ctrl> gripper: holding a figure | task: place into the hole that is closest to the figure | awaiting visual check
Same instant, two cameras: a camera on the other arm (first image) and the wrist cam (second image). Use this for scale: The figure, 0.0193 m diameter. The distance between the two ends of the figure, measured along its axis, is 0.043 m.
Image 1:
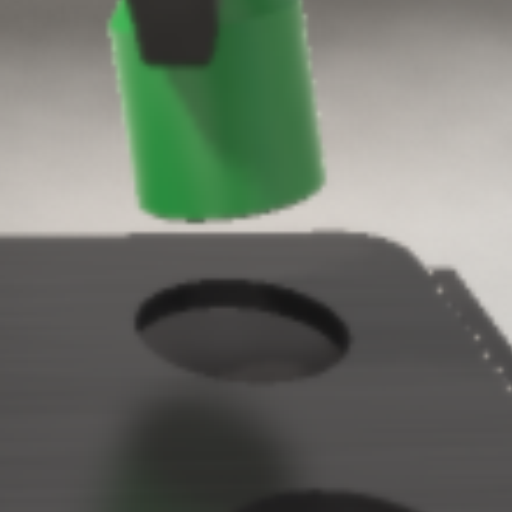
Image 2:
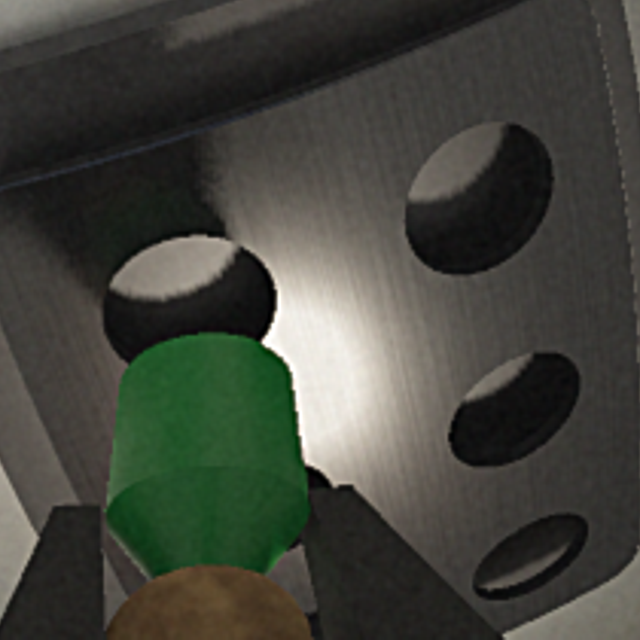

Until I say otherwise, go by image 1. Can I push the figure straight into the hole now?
No. Swing the figure's tail end 12° to the right and 7° toward the viewer, pivoting on its leading end. Shift the figure 0.20 cm to the right. Then push it straight in.
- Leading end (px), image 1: (231, 193)
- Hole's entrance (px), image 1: (241, 327)
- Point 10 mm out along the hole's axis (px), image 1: (248, 240)
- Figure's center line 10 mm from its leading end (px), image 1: (217, 98)
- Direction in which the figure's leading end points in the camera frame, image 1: [0.16, 0.98, 0.14]
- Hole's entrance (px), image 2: (190, 312)
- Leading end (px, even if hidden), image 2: (206, 388)
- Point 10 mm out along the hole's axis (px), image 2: (200, 352)
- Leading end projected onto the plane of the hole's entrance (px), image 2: (190, 324)
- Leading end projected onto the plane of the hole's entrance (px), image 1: (222, 325)
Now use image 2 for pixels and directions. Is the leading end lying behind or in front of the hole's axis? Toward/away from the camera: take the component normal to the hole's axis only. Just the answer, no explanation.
Behind
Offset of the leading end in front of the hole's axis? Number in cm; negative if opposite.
-0.19
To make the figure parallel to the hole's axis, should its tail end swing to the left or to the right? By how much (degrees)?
Right, 9°
